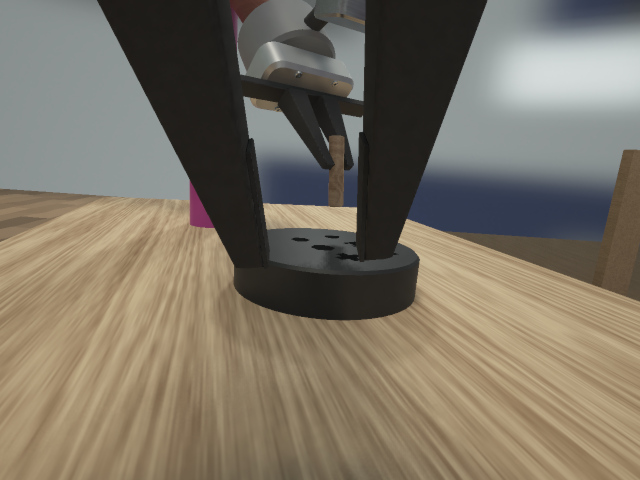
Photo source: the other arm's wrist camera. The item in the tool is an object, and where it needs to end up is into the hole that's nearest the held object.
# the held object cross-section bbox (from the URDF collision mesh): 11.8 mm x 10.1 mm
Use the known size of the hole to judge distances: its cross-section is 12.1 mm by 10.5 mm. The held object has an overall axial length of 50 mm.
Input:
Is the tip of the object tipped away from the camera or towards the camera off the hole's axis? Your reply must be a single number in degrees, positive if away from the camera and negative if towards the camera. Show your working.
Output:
If it were straight, the object would be seen about 83° from end-on
It's seen about 84° from end-on
Its rear end leans 84 - 83 = 1° away from the camera, so its tip points towards the camera
So: -1
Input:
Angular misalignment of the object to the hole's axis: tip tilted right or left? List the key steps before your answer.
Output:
Tip at (335, 206)
30 mm back along its center line: (335, 164)
If it were straight, that would be at (339, 164)
The difference has a component of 3.2 px left
At about 1.4 px/mm, that's 3.2 / 1.4 = 2.3 mm
Its rear end leans asin(2.3 / 30) = 4° that way, so its tip points right
So: Right
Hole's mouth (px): (331, 236)
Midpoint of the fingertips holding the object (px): (339, 167)
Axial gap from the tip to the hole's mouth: 21.8 mm
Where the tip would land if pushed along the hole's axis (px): (333, 235)
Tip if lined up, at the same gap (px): (334, 207)
